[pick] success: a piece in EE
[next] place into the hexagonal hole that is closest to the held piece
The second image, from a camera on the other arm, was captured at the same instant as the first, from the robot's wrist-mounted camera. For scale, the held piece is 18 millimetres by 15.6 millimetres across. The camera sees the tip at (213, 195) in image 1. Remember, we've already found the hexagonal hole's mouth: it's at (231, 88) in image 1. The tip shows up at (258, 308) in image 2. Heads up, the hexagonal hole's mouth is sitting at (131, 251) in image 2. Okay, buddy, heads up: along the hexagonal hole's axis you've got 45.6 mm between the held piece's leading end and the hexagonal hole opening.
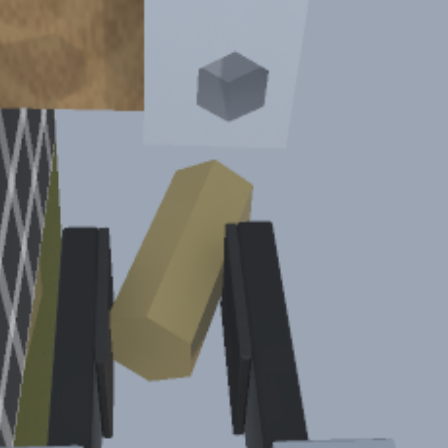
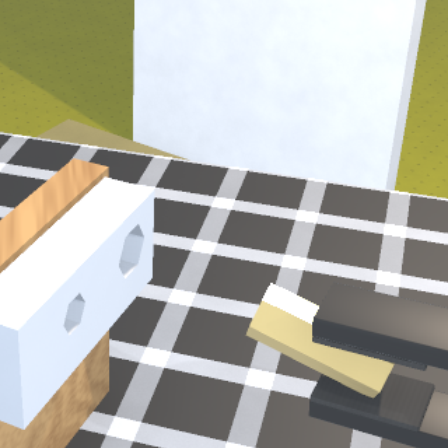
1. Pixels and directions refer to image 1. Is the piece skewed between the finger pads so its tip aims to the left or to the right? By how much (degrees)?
Right, 19°
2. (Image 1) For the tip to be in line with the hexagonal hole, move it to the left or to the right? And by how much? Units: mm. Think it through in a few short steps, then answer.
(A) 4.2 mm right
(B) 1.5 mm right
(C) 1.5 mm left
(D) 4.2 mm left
Tip at (213, 195), hexagonal hole at (231, 88)
Gap along the axis ≈ 45.6 mm
Pushed straight in, it lands at (213, 70)
Its miss has a component of 17.9 px to the left
Scale that way ≈ 4.29 px/mm
Offset = 17.9 / 4.29 = 4.2 mm
Final answer: A
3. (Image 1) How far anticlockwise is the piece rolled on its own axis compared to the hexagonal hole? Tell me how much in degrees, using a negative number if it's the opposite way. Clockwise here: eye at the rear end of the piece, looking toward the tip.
2
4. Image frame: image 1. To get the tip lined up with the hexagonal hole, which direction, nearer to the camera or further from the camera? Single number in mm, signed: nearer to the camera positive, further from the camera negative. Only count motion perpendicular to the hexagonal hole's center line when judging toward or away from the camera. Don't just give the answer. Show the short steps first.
Image 1: tip at (213, 195), hexagonal hole at (231, 88)
Image 2: tip at (258, 308), hexagonal hole at (131, 251)
Let g be the gap along the axis, d the offset away from image 1's camera, and s the offset to the right in image 1
s ≈ -4.2 mm
In image 1 it looks 20.1 mm out along the axis: 0.53 g + 0.85 d + 0.02 s = 20.1
In image 2 it looks 42.1 mm out along the axis: 0.93 g + 0.28 d - 0.24 s = 42.1
Solving: g = 45.6 mm, d = -4.7 mm
Final answer: -4.7
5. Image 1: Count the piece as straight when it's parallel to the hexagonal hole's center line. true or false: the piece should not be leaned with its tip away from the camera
false
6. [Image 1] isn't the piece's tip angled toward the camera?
yes
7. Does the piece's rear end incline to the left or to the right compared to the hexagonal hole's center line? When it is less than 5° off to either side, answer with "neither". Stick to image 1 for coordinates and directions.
Left
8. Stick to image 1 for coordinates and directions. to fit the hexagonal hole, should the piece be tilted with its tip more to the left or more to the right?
left
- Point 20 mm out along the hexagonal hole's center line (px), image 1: (232, 138)
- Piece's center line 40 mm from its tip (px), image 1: (150, 343)
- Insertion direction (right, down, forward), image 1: [0.07, -0.78, 0.63]
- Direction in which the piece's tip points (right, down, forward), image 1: [0.33, -0.77, 0.54]
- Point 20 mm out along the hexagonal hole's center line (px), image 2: (188, 267)
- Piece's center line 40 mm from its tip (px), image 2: (380, 370)
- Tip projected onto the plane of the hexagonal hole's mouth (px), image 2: (125, 269)
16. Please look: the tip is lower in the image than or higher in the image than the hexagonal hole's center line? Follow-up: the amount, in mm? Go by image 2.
Lower, 6.3 mm
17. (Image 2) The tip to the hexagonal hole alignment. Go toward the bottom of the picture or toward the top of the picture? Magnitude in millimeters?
Up, 6.3 mm
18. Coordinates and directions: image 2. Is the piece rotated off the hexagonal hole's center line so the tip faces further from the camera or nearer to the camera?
Nearer
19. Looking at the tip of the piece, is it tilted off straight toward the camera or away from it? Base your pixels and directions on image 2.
Toward
